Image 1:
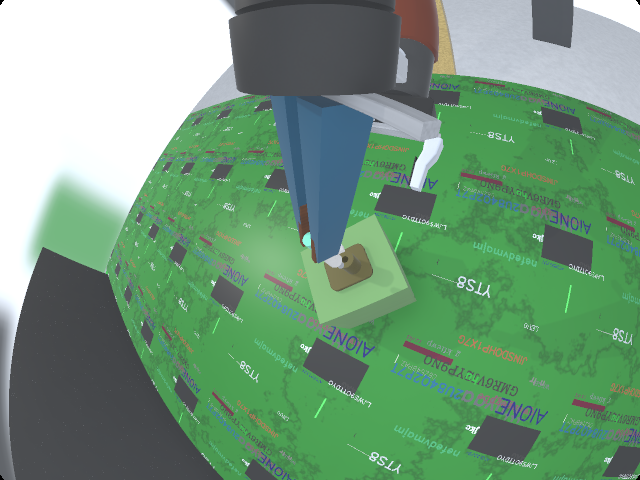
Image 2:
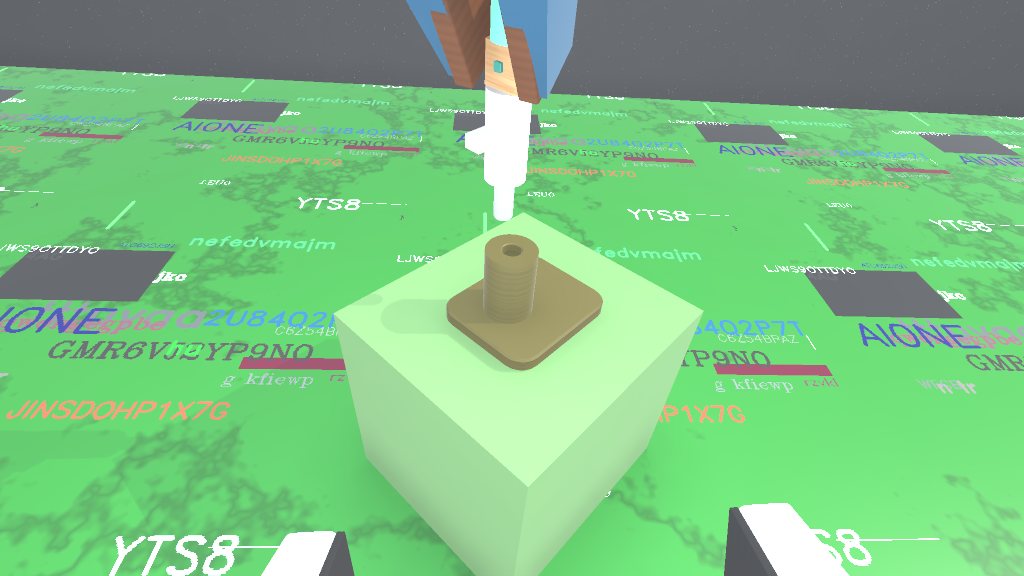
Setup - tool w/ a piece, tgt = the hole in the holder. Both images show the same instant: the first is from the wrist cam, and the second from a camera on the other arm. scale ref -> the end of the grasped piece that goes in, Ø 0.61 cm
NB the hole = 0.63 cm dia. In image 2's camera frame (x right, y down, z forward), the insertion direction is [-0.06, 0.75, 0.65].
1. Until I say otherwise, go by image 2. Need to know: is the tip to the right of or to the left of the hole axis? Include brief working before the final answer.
Tip at (502, 216), hole at (511, 249)
Gap along the axis ≈ 7.1 mm
Pushed straight in, it lands at (501, 235)
Its miss has a component of 11.0 px left
Scale that way ≈ 3.15 px/mm
Offset = 11.0 / 3.15 = 3.5 mm
So: Left
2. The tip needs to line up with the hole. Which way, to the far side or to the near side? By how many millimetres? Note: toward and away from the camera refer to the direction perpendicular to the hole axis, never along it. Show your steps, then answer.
Image 2: tip at (502, 216), hole at (511, 249)
Image 1: tip at (341, 265), hole at (344, 259)
Let g be the gap along the axis, d the offset away from image 2's camera, and s the offset to the right in image 2
s ≈ -3.5 mm
In image 2 it looks 10.2 mm out along the axis: 0.81 g + 0.59 d + 0.01 s = 10.2
In image 1 it looks 6.5 mm across the axis (down is positive): 0.97 d + 0.24 s = 6.5
Solving: g = 7.1 mm, d = 7.6 mm
So: Near side, 7.6 mm
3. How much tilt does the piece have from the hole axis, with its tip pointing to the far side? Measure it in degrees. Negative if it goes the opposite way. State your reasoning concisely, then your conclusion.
If it were straight, the piece would be seen about 58° from end-on
It's seen about 56° from end-on
Its tail end leans 58 - 56 = 2° to the near side, so its tip points to the far side
So: 2
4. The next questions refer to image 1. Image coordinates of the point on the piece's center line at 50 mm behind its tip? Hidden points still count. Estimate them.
(316, 244)
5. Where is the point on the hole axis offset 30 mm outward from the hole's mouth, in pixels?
(331, 248)
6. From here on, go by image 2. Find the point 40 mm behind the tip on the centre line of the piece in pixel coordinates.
(509, 87)
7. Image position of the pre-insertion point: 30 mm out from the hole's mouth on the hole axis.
(518, 160)
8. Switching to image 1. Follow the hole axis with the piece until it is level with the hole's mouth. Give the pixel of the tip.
(344, 267)
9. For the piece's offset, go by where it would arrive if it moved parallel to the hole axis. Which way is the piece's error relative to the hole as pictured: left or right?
Left
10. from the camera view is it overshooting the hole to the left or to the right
to the left
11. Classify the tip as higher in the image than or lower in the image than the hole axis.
Lower
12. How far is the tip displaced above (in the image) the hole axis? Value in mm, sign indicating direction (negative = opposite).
-8.3
